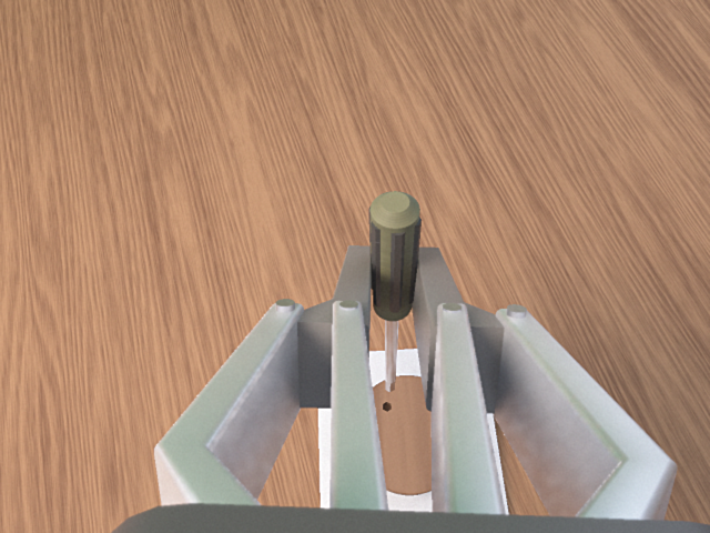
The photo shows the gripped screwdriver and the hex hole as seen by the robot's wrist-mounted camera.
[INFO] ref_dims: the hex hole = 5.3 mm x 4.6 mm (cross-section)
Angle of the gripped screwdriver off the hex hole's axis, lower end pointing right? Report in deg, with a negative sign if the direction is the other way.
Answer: 1.1
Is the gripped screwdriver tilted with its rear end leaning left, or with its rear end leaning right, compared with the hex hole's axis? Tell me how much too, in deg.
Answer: Left, 1.1°
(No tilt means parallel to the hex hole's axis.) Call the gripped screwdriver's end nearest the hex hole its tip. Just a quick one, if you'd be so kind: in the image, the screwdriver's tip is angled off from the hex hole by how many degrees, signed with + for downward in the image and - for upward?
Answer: +11.1°
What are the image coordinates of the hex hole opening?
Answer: x=387, y=406
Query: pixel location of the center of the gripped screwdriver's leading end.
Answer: x=390, y=387
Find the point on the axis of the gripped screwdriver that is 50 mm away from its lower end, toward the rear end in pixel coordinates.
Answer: x=391, y=333
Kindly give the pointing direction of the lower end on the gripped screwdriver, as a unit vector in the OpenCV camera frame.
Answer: [0.04, 0.59, 0.81]
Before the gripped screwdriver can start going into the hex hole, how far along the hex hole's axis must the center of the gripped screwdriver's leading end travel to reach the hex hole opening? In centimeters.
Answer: Can't tell exactly from nearly end-on: probably 2.70 to 5.80 cm. A side view would help.
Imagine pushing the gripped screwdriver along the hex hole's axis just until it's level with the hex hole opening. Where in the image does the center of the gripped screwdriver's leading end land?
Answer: x=387, y=405
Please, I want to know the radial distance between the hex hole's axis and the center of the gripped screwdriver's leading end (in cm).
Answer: 0.07 cm
